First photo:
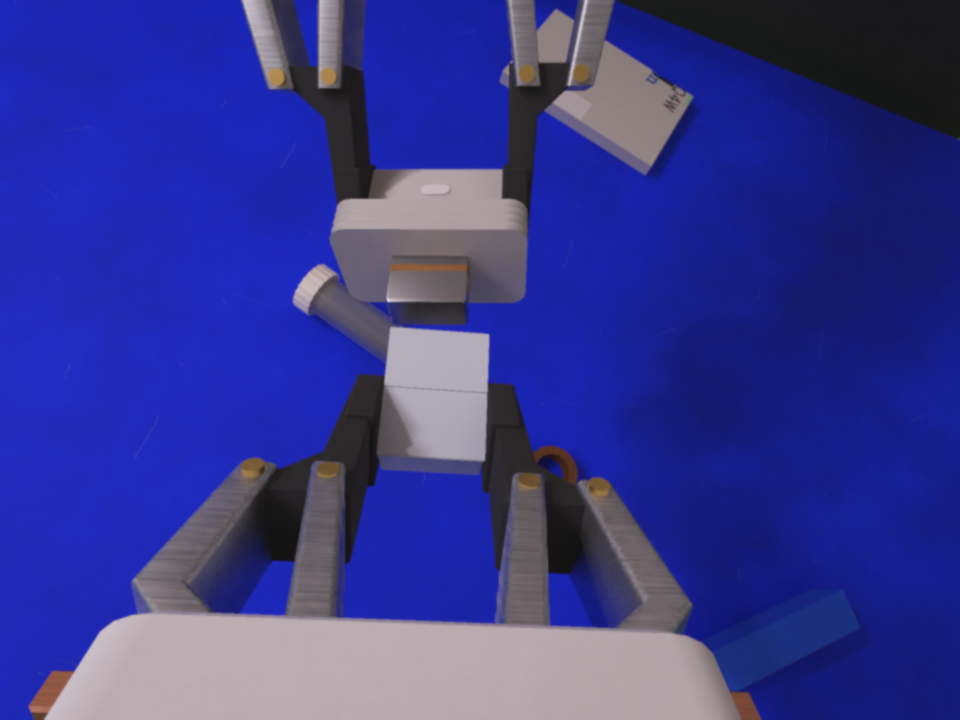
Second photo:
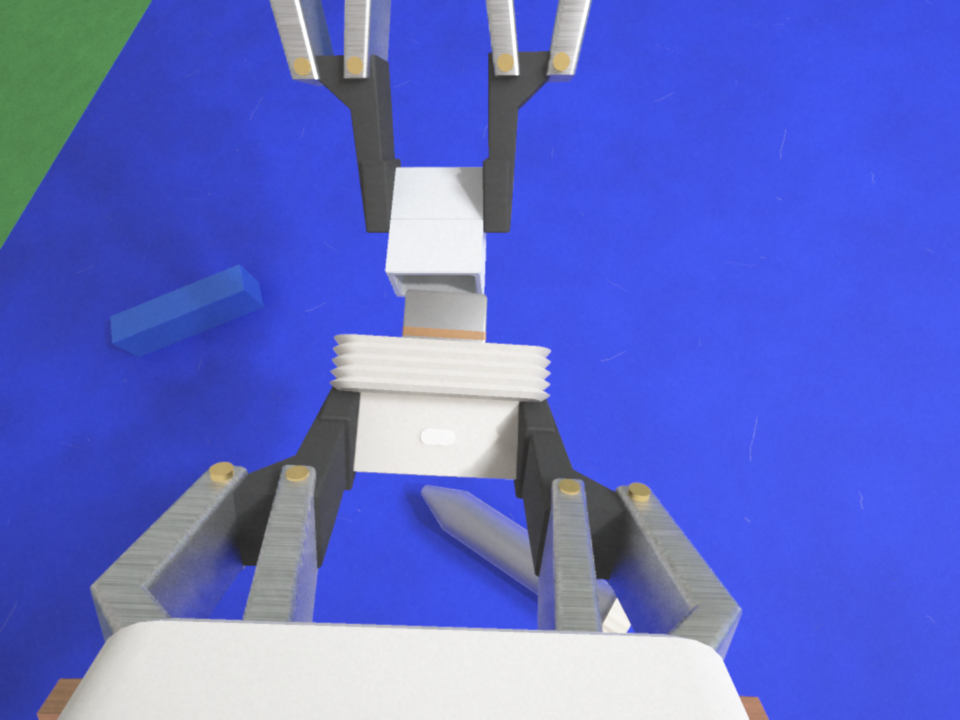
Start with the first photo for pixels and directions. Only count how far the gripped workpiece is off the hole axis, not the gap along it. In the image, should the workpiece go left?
No
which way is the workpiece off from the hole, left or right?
left
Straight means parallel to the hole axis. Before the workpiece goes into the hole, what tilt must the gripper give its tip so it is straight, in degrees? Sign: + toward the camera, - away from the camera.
-8°
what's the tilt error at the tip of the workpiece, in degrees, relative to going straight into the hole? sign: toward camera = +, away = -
+8°
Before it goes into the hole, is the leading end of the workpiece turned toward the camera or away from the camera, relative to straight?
toward
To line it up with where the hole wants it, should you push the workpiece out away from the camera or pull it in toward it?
Push out
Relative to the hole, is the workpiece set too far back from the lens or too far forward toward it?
Too far forward toward the lens, 5.2 mm.
